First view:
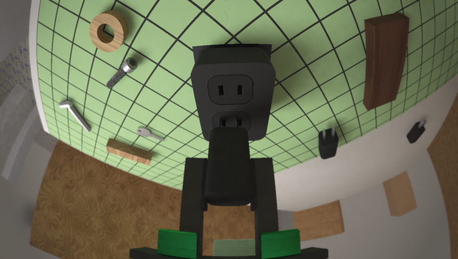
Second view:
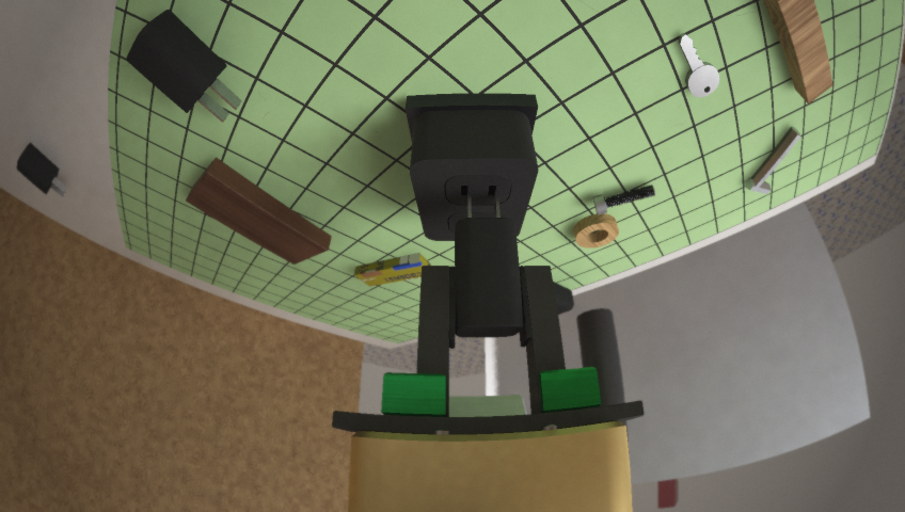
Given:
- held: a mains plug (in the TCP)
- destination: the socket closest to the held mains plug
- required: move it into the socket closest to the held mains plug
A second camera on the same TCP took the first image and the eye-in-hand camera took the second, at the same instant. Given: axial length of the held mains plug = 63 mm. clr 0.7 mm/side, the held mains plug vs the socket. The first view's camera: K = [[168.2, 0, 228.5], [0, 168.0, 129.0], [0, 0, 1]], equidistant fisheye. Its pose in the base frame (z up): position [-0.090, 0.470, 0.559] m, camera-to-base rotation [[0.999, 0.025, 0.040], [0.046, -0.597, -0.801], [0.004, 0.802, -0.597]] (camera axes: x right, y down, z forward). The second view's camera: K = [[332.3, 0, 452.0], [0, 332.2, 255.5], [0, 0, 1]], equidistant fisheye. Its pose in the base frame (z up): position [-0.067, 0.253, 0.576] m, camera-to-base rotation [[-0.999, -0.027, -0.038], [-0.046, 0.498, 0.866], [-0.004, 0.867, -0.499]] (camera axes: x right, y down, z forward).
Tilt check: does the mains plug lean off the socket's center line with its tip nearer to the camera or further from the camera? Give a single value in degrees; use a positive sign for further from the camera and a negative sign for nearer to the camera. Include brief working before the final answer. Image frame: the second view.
Tip at [482, 195]
50 mm back along its center line: [487, 300]
If it were straight, that would be at [487, 300]
The difference has a component of 0.0 px further from the camera
At about 0.68 px/mm, that's 0.0 / 0.68 = 0.0 mm
Its tail end leans asin(0.0 / 50) = 0° that way
Final answer: 0

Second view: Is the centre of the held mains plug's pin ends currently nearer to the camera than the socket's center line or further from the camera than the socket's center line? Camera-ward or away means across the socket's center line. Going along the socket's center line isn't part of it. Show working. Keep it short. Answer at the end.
The second view: tip at [482, 195], socket at [478, 191]
The first view: tip at [229, 120], socket at [231, 123]
Let g be the gap along the axis, d the offset away from the second view's camera, and s the offset to the right in the second view
s ≈ 1.9 mm
In the second view it looks 2.2 mm out along the axis: 0.82 g + 0.57 d = 2.2
In the first view it looks -2.4 mm out along the axis: 0.71 g - 0.71 d + 0.05 s = -2.4
Solving: g = 0.1 mm, d = 3.7 mm
Final answer: Further

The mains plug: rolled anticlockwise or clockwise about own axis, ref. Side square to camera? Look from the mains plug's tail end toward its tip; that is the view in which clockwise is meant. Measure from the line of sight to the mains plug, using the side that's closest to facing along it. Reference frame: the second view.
Clockwise

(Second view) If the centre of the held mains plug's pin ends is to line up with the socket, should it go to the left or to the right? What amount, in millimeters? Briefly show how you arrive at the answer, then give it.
Tip at [482, 195], socket at [478, 191]
Gap along the axis ≈ 0.1 mm
Pushed straight in, it lands at [482, 195]
Its miss has a component of 4.1 px to the right
Scale that way ≈ 2.17 px/mm
Offset = 4.1 / 2.17 = 1.9 mm
Final answer: 1.9 mm left

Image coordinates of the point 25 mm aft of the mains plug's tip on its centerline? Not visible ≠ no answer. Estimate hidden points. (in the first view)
[229, 145]

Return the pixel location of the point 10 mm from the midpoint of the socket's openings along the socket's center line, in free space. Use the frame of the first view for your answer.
[232, 132]

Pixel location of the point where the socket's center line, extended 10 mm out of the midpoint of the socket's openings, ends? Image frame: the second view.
[478, 209]

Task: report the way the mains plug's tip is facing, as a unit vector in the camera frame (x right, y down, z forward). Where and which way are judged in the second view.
[0.00, -0.92, 0.40]

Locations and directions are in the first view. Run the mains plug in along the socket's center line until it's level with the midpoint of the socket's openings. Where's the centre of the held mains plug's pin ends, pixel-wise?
[229, 119]
